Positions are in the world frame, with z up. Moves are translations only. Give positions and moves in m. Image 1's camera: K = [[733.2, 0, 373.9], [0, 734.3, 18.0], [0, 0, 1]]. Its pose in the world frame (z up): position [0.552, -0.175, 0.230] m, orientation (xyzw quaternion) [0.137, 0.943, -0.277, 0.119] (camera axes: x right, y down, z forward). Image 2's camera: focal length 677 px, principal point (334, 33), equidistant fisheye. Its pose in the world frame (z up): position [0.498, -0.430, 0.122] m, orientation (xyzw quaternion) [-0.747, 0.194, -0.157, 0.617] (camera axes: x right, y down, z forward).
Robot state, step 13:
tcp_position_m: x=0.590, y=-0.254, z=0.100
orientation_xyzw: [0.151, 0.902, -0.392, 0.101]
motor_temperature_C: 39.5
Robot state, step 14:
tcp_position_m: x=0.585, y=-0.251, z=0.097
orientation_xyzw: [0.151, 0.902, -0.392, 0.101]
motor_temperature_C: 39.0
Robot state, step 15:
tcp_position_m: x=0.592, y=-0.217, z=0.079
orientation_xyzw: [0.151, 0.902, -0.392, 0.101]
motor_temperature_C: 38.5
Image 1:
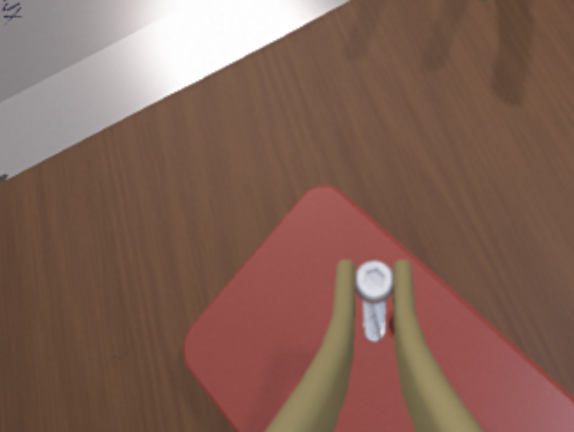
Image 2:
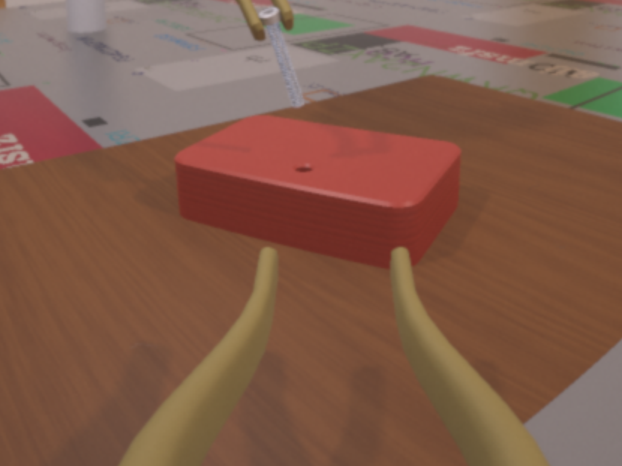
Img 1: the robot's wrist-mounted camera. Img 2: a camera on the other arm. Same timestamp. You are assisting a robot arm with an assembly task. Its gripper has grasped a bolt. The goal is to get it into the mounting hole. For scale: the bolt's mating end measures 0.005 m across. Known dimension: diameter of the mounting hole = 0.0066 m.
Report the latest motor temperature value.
38.5 C
